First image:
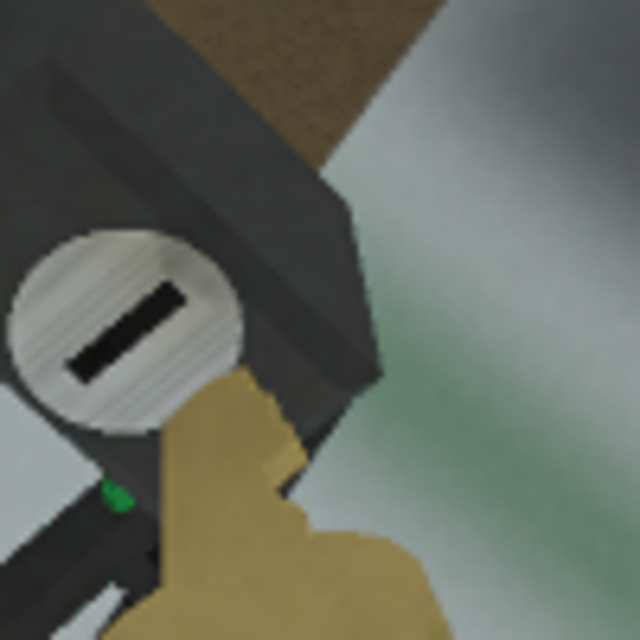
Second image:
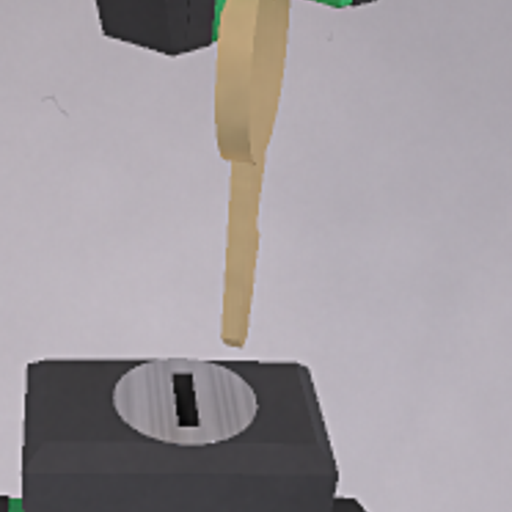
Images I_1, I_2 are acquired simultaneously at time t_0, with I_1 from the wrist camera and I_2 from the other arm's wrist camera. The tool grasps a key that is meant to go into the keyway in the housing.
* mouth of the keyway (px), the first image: (125, 332)
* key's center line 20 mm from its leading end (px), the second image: (248, 166)
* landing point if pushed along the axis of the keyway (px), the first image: (229, 348)
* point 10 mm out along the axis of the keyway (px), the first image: (127, 411)
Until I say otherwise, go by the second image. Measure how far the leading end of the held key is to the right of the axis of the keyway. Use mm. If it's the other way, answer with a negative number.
4.7
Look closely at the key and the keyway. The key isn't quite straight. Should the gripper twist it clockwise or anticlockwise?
anticlockwise
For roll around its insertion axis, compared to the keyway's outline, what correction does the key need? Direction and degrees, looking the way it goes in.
Counterclockwise 18.4°
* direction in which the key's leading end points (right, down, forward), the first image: [0.04, -0.61, 0.80]
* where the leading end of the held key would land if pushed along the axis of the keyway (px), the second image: (232, 377)
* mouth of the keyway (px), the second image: (185, 399)
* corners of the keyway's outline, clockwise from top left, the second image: (171, 373), (192, 373), (200, 427), (178, 427)
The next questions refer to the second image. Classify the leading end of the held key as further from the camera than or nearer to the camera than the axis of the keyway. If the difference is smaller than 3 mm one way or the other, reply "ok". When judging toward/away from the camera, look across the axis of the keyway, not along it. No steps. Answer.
further
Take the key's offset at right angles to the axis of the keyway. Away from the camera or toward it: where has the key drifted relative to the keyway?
Away from it
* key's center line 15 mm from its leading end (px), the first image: (240, 510)
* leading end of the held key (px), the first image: (233, 385)
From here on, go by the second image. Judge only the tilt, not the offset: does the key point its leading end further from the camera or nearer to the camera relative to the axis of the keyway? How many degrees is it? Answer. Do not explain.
0.3° further
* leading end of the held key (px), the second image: (236, 340)
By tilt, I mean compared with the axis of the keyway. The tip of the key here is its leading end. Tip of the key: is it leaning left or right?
Right.
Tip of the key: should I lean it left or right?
Left.
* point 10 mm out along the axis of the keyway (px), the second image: (192, 318)
